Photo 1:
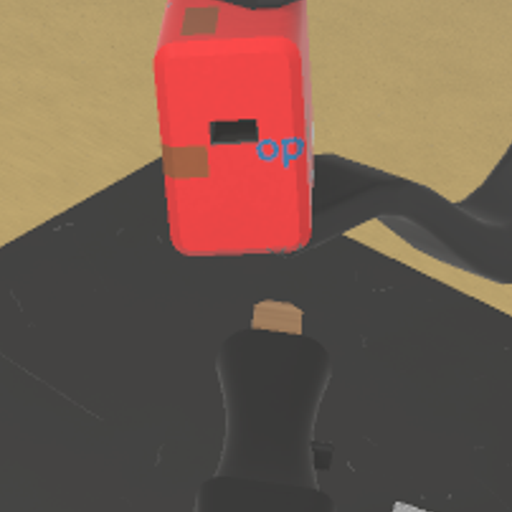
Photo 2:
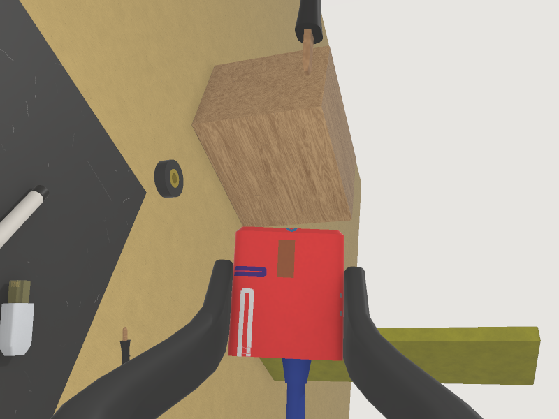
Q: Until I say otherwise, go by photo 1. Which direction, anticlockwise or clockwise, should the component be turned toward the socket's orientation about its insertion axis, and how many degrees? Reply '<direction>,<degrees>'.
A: anticlockwise,11.6

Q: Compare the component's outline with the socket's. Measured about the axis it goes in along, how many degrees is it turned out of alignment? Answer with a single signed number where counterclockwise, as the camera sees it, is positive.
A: -11.6 degrees

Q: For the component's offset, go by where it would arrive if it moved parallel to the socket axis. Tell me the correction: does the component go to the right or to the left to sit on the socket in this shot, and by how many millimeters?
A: To the left, 6.2 millimeters

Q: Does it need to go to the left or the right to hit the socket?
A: left

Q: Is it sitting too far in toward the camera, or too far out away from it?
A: Too far in toward the camera

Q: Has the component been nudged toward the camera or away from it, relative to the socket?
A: Toward it
